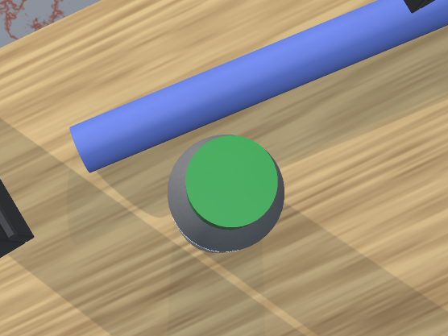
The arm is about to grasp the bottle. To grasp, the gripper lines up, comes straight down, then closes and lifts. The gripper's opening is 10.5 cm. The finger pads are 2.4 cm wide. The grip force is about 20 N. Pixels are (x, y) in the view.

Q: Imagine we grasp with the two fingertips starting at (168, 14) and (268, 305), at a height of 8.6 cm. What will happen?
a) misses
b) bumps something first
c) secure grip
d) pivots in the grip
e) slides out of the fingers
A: c
